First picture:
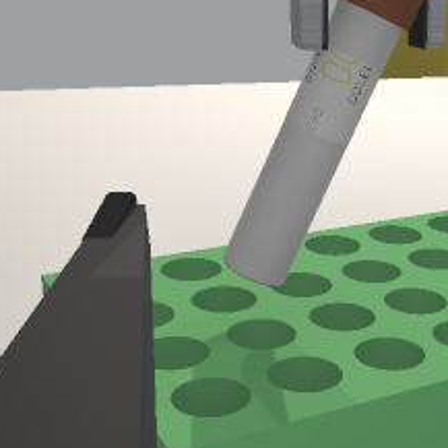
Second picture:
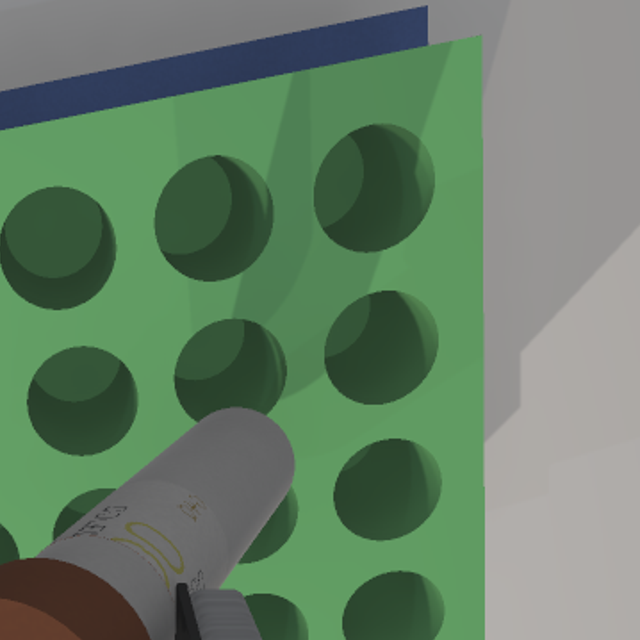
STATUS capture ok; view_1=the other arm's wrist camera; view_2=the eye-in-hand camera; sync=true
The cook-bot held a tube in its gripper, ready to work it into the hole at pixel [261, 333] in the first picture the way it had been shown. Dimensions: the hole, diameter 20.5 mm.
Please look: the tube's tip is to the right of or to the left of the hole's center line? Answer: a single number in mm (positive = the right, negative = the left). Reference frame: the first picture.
-3
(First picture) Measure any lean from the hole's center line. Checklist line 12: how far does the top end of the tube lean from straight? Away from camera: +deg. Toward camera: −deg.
6°
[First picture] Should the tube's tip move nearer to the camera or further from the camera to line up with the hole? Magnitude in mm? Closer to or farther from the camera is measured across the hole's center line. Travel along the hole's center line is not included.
12 mm nearer
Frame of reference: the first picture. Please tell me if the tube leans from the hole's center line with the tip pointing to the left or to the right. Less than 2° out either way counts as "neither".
left
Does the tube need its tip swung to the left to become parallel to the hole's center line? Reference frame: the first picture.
no
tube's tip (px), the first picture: (252, 272)
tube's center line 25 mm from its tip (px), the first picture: (286, 197)
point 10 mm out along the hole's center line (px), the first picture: (261, 302)
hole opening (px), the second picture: (230, 375)
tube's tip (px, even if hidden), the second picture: (238, 462)
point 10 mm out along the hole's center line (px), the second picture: (240, 388)
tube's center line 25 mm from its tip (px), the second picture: (199, 504)
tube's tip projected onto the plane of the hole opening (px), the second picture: (224, 439)
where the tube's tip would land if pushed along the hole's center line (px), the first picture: (251, 316)
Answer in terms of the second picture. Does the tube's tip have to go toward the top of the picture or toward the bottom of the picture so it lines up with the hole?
up
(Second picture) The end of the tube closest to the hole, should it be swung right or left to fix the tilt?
It should be swung left.
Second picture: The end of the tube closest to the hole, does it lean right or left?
It leans right.
